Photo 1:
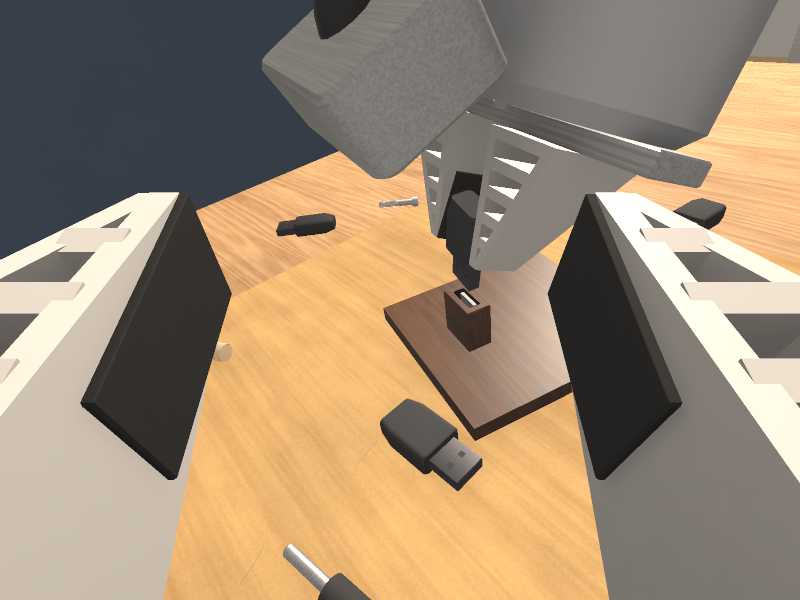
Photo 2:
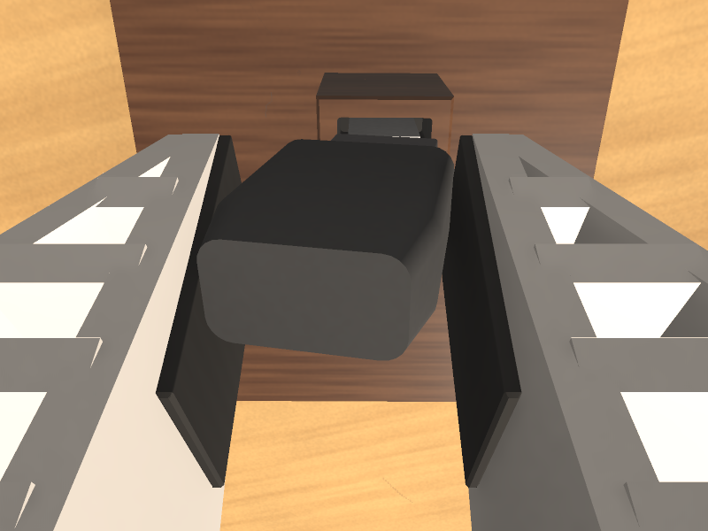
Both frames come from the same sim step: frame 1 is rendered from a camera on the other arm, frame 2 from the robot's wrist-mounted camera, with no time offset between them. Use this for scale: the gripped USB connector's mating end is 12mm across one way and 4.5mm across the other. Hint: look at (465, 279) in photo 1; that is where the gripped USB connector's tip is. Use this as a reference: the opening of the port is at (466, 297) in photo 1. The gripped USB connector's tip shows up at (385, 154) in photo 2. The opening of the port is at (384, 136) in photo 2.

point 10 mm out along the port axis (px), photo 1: (465, 276)
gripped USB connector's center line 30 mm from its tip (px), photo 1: (471, 214)
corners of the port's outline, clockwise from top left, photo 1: (452, 292), (463, 287), (480, 303), (469, 308)
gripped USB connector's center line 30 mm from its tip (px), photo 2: (318, 272)
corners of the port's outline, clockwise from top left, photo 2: (337, 117), (432, 117), (430, 154), (337, 154)
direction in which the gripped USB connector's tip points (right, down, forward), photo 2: [0.20, -0.45, 0.87]
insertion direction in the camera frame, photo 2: [0.00, -0.46, 0.89]
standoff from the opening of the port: 8.6 mm
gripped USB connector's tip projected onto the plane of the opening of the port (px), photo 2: (383, 135)
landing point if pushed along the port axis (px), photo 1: (466, 298)
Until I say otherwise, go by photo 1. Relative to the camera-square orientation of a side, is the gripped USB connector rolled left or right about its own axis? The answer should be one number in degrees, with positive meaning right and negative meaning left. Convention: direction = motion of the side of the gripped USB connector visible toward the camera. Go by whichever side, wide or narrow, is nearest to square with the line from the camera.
35
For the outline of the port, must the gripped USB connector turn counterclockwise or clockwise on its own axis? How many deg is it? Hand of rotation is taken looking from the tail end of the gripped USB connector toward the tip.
0 deg
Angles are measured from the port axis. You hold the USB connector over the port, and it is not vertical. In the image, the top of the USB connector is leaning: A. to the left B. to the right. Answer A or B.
B
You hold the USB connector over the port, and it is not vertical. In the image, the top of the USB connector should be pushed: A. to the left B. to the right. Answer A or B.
A
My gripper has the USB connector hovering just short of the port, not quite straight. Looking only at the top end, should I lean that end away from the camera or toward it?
Away from the camera.
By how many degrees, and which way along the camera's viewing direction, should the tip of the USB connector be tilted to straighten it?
10° toward the camera
